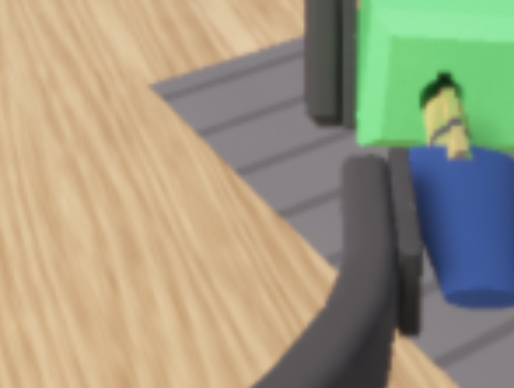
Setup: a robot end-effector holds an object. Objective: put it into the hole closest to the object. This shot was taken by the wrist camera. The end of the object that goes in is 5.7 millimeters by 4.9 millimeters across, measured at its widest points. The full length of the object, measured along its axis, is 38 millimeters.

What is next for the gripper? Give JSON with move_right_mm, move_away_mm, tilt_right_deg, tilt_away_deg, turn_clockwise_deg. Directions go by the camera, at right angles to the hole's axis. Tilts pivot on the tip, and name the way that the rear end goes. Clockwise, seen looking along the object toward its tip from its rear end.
{"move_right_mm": 0.1, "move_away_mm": -0.1, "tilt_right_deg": 0, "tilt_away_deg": 0, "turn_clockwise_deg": 0}
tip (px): (444, 111)
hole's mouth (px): (442, 99)
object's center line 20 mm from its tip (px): (462, 198)
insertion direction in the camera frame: [-0.03, -0.37, 0.93]
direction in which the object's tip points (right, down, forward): [-0.03, -0.37, 0.93]
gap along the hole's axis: 3 mm
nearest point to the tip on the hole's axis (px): (444, 110)
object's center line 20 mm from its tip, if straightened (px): (462, 198)
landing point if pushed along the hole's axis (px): (442, 100)
